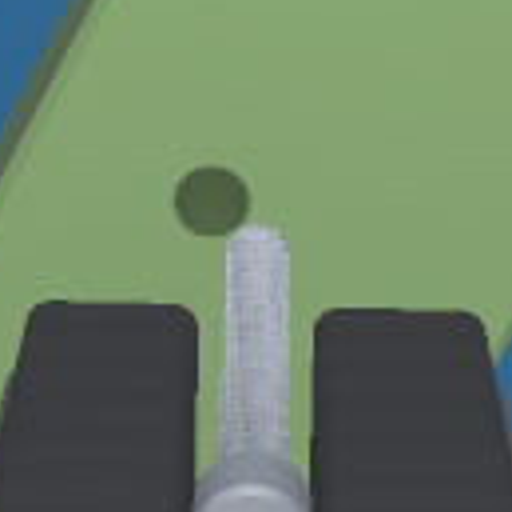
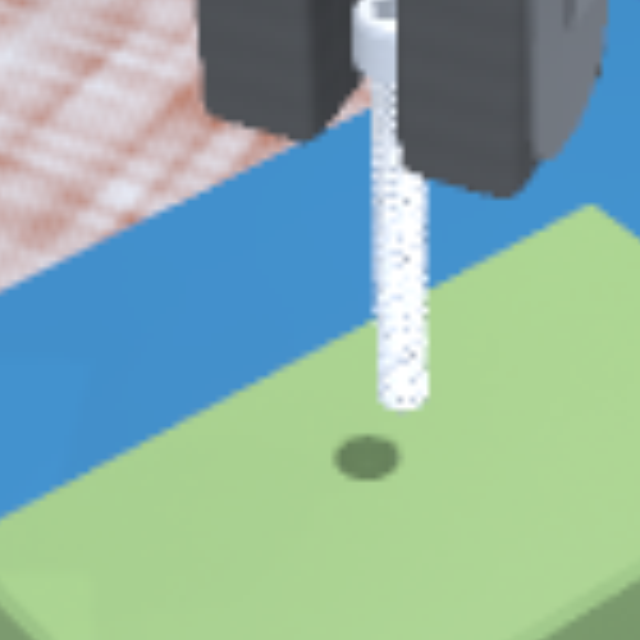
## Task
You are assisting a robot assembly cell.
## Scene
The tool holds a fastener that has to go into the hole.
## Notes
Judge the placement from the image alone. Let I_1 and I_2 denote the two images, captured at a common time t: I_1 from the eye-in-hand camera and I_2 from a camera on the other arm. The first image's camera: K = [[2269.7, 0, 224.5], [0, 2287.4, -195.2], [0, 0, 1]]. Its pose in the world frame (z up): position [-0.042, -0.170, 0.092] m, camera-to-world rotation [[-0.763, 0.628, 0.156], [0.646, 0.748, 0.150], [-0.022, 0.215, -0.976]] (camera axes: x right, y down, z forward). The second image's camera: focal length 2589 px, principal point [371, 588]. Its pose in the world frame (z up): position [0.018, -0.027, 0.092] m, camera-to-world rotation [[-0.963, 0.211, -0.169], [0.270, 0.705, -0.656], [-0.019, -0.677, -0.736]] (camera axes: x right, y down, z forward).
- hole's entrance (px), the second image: [367, 456]
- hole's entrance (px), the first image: [211, 203]
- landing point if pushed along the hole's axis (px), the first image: [258, 204]
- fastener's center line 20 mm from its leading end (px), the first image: [253, 449]
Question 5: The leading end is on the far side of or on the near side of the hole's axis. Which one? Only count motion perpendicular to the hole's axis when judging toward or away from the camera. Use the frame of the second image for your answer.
near side
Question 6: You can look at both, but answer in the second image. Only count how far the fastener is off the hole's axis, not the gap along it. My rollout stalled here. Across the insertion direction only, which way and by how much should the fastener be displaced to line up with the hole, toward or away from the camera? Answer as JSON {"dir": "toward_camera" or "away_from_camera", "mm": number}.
{"dir": "away_from_camera", "mm": 1.0}
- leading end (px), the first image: [257, 250]
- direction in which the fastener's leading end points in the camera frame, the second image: [0.02, 0.68, 0.74]
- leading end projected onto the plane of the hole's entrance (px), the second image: [403, 467]
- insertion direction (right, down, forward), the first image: [0.02, -0.22, 0.98]
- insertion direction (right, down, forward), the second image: [0.02, 0.68, 0.74]
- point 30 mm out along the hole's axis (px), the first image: [190, 500]
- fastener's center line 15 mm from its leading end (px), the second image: [399, 196]
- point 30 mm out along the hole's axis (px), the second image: [355, 48]
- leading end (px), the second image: [402, 396]
